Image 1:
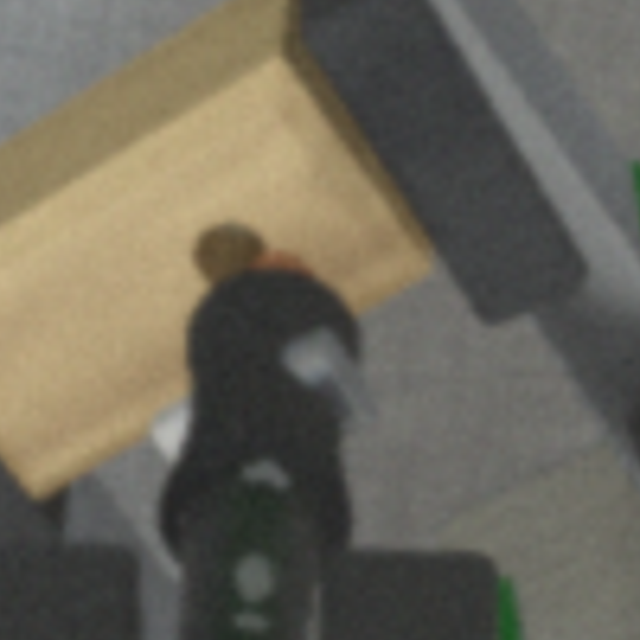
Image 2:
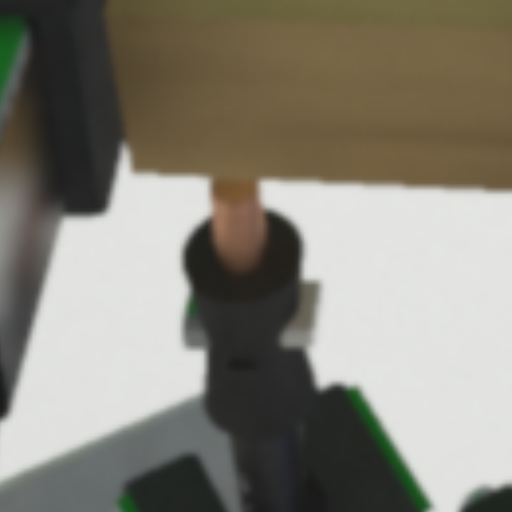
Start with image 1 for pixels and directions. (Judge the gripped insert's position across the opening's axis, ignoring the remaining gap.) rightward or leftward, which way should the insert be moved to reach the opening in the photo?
leftward
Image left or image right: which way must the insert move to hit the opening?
Image left
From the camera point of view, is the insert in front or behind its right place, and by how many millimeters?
In front, 3.0 mm
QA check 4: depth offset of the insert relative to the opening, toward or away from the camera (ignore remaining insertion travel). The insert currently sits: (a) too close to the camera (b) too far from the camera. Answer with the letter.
a
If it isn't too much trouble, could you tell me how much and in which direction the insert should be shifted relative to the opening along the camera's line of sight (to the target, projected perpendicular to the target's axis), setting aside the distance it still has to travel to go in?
3.0 mm away from the camera
